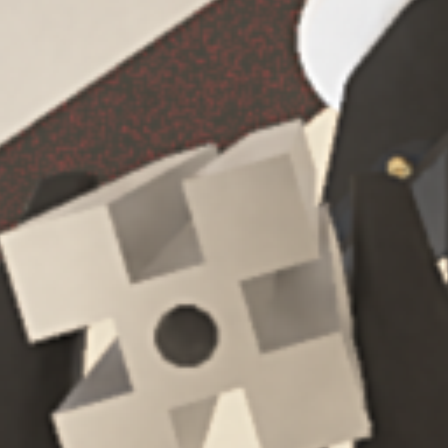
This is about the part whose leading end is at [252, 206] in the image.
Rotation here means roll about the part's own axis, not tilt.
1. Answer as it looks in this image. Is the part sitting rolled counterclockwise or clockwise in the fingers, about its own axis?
Counterclockwise

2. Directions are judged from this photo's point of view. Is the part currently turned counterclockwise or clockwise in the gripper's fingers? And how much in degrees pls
Counterclockwise, 16°

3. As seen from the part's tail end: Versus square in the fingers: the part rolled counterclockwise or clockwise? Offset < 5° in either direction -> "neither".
Counterclockwise

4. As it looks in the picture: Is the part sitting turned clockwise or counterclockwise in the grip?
Counterclockwise
